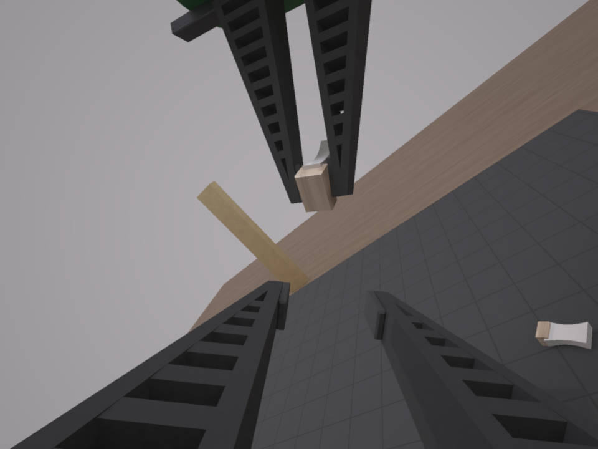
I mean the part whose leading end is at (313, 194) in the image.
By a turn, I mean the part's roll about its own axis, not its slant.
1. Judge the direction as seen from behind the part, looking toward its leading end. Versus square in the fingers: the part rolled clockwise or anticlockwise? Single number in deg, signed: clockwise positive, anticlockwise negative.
-4.3
